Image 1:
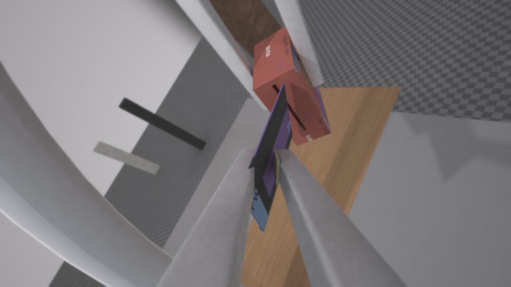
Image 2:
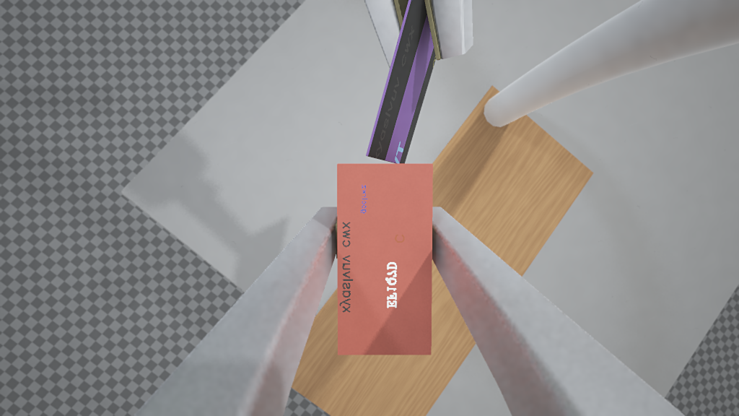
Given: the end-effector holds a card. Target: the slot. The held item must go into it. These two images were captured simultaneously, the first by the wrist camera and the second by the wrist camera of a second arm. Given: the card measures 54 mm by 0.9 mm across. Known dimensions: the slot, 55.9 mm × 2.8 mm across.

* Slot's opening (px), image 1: (291, 110)
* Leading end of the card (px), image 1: (288, 111)
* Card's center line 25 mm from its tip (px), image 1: (280, 135)
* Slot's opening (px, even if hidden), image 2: (384, 170)
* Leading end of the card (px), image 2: (388, 161)
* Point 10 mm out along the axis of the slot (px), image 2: (384, 148)
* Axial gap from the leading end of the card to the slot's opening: 0.004 m
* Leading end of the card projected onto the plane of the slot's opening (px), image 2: (388, 170)
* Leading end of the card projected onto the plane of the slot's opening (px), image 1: (287, 108)
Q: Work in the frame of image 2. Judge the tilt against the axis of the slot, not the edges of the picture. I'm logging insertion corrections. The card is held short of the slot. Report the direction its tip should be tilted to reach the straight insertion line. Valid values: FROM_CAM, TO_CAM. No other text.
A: TO_CAM
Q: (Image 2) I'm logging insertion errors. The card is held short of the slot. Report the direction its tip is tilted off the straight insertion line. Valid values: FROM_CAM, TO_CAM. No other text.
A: FROM_CAM
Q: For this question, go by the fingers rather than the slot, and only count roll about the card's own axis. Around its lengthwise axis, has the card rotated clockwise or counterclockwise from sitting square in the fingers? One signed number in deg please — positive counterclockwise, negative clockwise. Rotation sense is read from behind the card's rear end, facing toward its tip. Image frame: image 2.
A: 14
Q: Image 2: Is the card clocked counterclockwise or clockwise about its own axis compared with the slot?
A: Clockwise
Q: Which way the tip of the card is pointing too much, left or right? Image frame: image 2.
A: It points too much to the left.
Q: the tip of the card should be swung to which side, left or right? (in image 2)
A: right
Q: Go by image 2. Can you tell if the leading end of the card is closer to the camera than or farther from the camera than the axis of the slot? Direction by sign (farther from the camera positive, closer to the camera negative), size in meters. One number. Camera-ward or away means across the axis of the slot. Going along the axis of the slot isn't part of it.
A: -0.002
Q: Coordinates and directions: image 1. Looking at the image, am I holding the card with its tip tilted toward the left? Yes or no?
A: No
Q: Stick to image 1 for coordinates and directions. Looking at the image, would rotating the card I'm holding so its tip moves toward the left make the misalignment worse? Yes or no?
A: No
